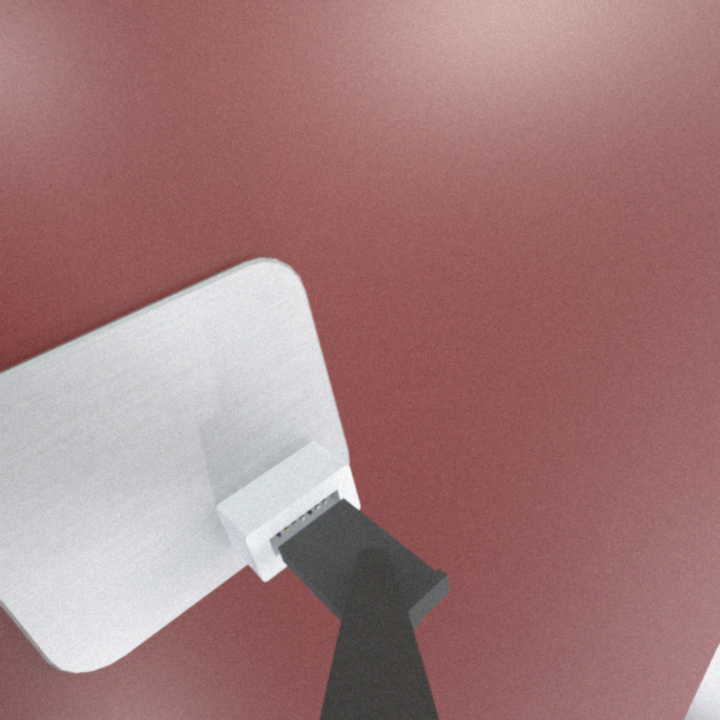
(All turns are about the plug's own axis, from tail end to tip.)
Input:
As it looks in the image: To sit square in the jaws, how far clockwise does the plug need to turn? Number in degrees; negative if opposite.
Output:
+11.1
